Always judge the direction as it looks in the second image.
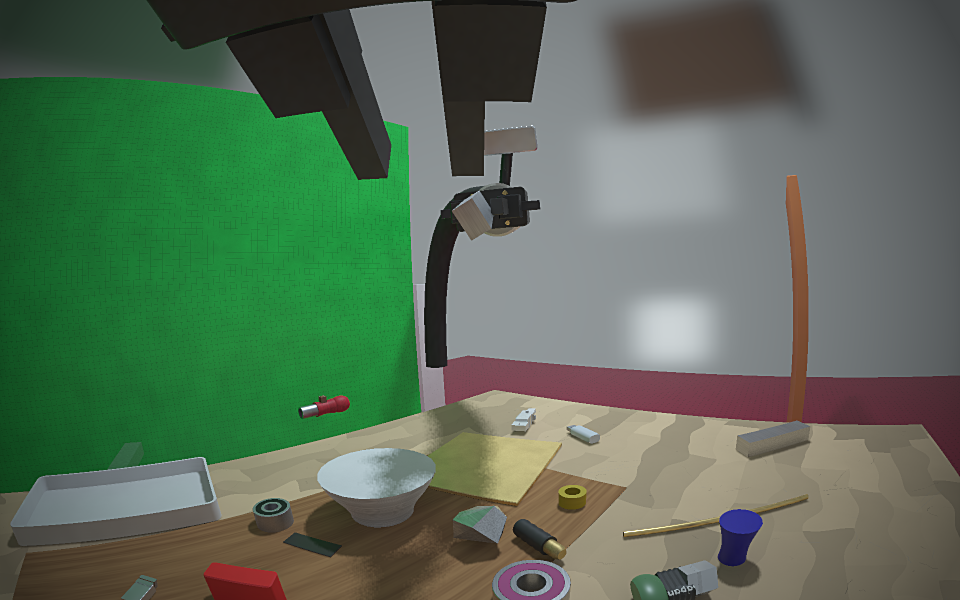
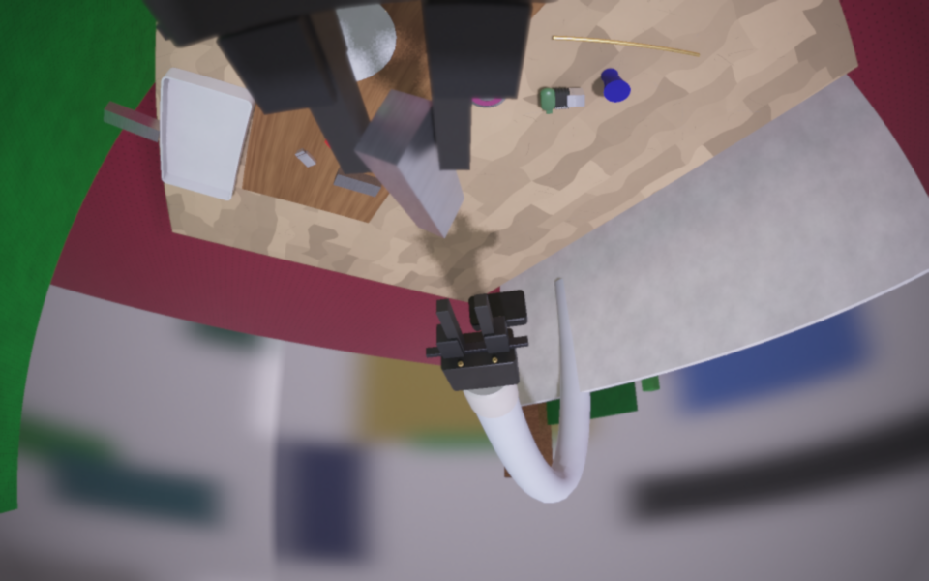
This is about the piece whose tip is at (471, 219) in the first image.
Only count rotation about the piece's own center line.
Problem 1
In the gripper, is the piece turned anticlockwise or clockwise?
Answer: Clockwise
